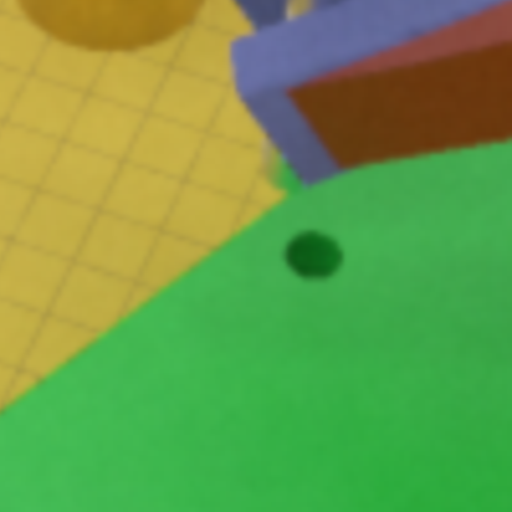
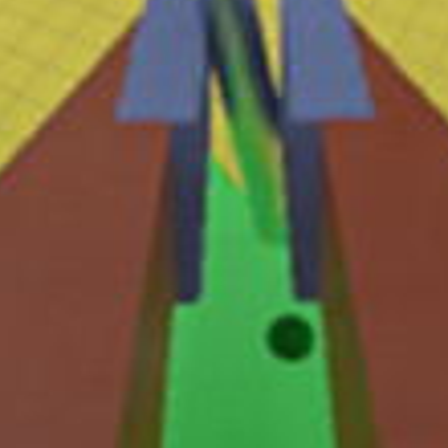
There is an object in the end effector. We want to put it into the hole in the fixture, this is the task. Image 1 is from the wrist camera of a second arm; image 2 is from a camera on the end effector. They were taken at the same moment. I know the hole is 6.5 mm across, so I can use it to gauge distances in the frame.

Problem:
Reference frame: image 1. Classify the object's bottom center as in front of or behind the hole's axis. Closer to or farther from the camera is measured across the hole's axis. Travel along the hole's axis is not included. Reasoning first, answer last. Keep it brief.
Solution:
Image 1: bottom at (290, 167), hole at (313, 255)
Image 2: bottom at (279, 223), hole at (290, 337)
Let g be the gap along the axis, d the offset away from image 1's camera, and s the offset to the right in image 1
s ≈ -3.7 mm
In image 1 it looks 8.7 mm out along the axis: 0.58 g + 0.82 d + 0.01 s = 8.7
In image 2 it looks -1.9 mm across the axis (right is positive): 0.98 d - 0.18 s = -1.9
Solving: g = 18.8 mm, d = -2.6 mm
Final answer: In front
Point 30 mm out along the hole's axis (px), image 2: (296, 197)
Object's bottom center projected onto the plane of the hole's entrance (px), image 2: (277, 307)
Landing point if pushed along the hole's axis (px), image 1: (278, 270)
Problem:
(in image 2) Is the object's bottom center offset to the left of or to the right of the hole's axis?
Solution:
Left
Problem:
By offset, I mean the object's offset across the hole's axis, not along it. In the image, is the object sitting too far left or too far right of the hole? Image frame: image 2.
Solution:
Left
